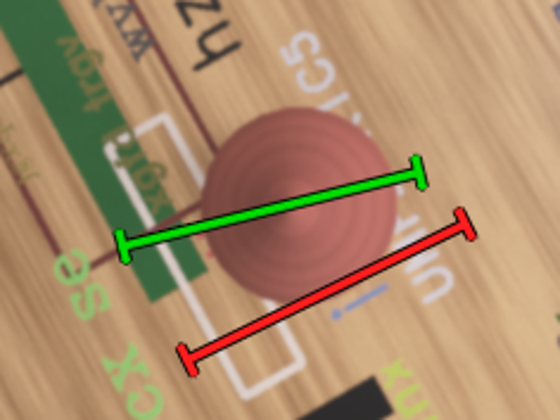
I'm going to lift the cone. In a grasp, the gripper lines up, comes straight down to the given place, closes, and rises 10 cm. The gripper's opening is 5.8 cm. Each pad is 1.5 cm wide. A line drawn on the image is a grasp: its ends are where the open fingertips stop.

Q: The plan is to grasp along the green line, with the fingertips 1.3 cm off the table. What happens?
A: It slips out of the fingers as they lift.
